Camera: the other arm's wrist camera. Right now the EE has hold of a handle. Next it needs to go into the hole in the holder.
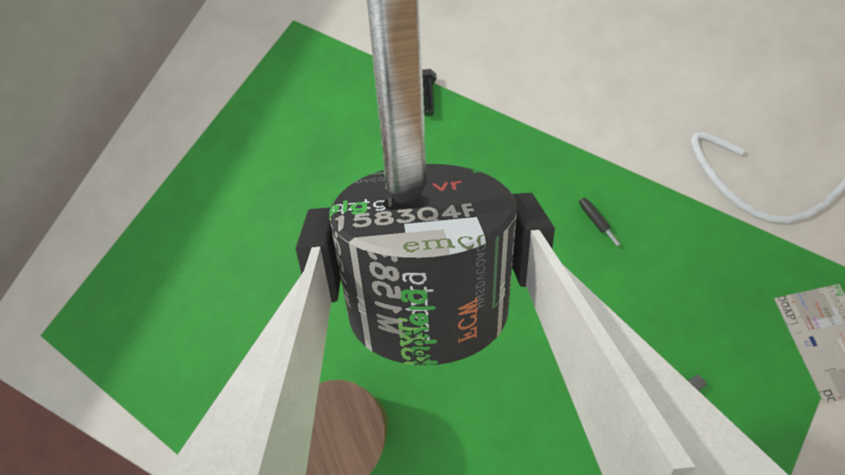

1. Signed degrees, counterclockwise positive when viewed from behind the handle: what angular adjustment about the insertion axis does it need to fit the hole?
-22
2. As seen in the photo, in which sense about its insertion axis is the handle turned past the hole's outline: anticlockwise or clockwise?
anticlockwise
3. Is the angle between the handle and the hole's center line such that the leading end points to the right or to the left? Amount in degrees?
0 degrees
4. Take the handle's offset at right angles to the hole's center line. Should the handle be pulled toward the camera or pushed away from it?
pushed
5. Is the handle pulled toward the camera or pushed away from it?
pulled
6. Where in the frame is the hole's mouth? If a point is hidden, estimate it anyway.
(406,202)
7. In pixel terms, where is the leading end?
(407,198)
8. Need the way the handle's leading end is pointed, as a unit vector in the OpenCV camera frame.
[0.05, 0.84, 0.55]
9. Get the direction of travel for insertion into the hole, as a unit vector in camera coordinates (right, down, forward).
[0.05, 0.84, 0.55]
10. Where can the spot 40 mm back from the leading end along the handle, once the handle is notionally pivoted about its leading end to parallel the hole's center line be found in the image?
(395,35)
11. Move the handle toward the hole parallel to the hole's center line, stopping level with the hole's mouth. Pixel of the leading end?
(409,219)
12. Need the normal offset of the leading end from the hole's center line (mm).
9.9 mm
